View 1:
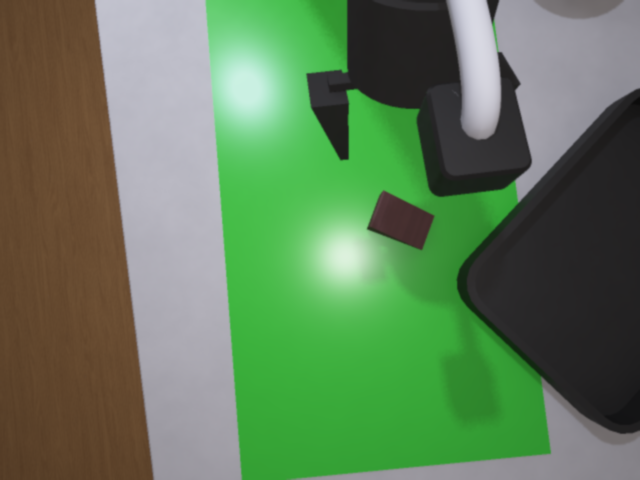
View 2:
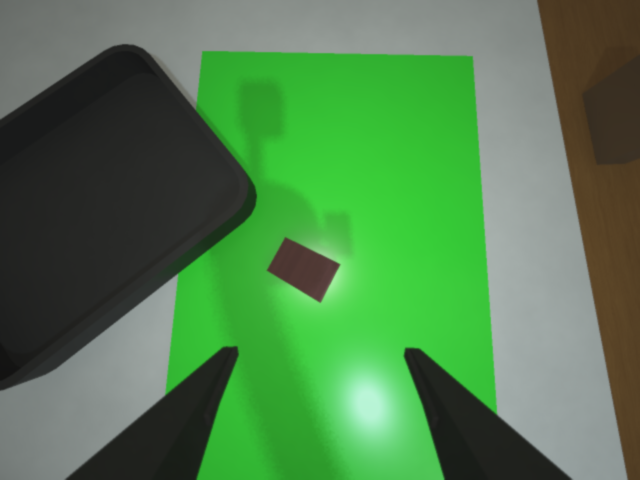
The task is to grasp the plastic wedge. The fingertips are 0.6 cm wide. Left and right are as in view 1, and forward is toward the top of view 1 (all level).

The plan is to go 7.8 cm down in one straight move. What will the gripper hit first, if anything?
Nothing
